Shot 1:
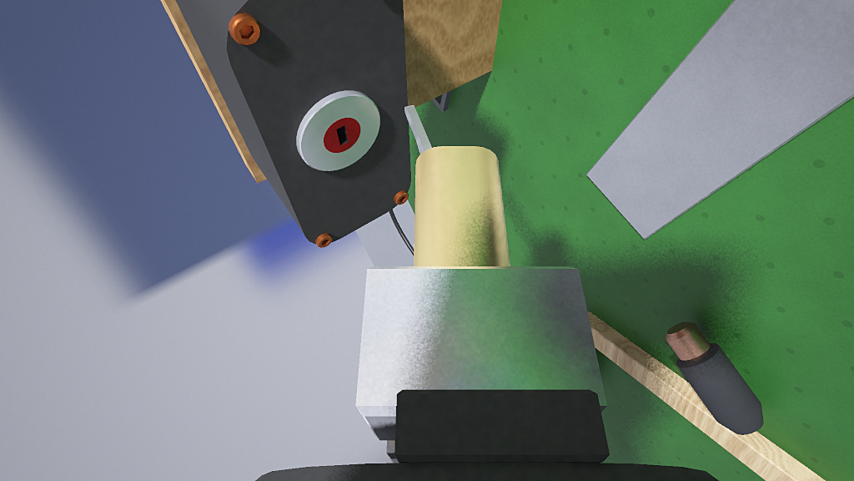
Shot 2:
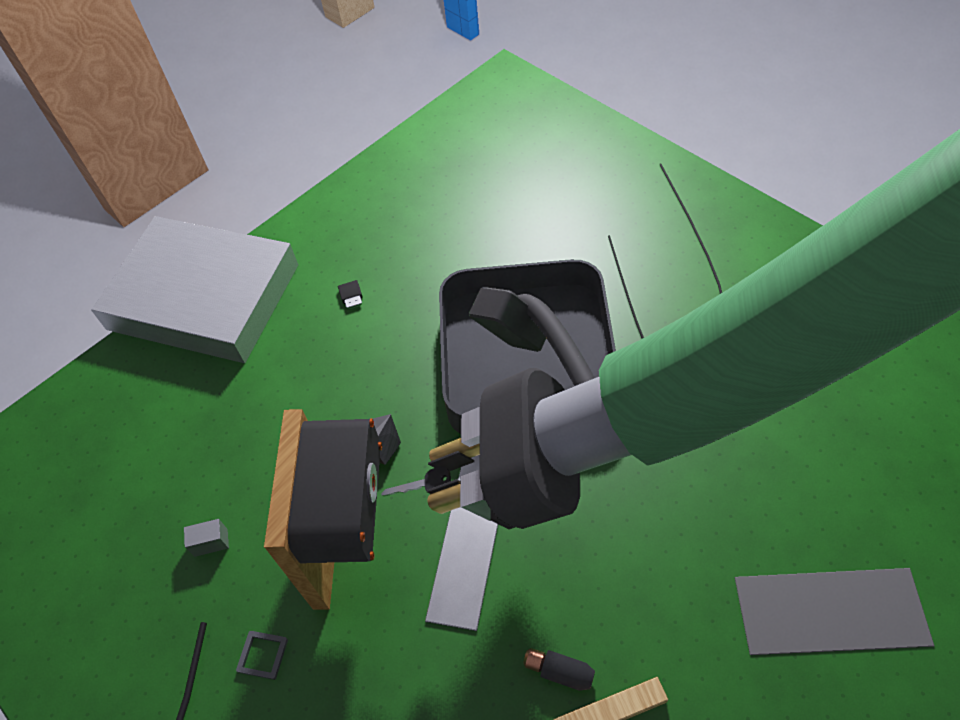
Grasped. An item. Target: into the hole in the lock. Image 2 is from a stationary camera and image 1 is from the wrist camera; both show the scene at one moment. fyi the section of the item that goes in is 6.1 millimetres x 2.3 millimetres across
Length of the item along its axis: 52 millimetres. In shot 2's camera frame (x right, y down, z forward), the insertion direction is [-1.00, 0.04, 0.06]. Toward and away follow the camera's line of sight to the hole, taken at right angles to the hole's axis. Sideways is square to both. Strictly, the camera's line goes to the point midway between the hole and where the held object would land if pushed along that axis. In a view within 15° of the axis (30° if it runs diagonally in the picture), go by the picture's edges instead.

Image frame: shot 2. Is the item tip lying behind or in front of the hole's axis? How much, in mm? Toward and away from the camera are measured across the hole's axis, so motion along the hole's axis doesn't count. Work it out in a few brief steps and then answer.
Shot 2: leading end at [382, 494], hole at [373, 482]
Shot 1: leading end at [408, 108], hole at [342, 135]
Let g be the gap along the axis, d the offset away from shot 2's camera, and s the offset downward in shot 2
s ≈ 8.4 mm
In shot 2 it looks 6.0 mm out along the axis: 0.98 g + 0.19 d = 6.0
In shot 1 it looks 20.4 mm across the axis (right is positive): 1.0 d + 0.08 s = 20.4
Solving: g = 2.3 mm, d = 19.7 mm
Answer: 19.7 mm behind
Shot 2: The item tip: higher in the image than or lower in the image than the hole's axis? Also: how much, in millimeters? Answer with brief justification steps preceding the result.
Leading end at [382, 494], hole at [373, 482]
Gap along the axis ≈ 2.3 mm
Pushed straight in, it lands at [379, 494]
Its miss has a component of 12.3 px toward the bottom of the picture
Scale that way ≈ 1.48 px/mm
Offset = 12.3 / 1.48 = 8.3 mm
Answer: 8.3 mm lower
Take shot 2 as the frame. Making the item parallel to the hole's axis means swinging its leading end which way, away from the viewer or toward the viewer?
Toward
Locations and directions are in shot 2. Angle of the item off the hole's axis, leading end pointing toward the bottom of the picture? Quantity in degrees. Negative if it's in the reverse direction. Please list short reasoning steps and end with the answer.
Leading end at [382, 494]
50 mm back along its center line: [447, 478]
If it were straight, that would be at [454, 492]
The difference has a component of 14.7 px toward the top of the picture
At about 1.48 px/mm, that's 14.7 / 1.48 = 9.9 mm
Its tail end leans asin(9.9 / 50) = 11° that way, so its leading end points toward the bottom of the picture
Answer: 11
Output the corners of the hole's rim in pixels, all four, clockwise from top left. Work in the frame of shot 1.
[336, 129], [344, 125], [348, 141], [340, 145]
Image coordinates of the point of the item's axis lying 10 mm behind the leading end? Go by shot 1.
[416, 129]
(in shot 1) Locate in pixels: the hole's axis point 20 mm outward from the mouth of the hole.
[379, 179]
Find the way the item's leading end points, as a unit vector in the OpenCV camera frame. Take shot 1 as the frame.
[-0.27, -0.78, 0.57]
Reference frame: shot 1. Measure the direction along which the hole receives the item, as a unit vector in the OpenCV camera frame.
[-0.58, -0.69, 0.43]
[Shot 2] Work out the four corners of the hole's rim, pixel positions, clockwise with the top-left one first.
[373, 477], [374, 479], [373, 487], [372, 486]
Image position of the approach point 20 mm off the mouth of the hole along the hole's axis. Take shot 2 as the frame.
[403, 481]
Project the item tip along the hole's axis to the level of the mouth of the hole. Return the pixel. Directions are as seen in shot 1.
[403, 104]
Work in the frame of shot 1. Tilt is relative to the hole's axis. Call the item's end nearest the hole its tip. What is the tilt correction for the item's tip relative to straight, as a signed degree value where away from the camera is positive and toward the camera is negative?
-12°
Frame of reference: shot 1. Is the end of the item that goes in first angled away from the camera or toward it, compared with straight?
away
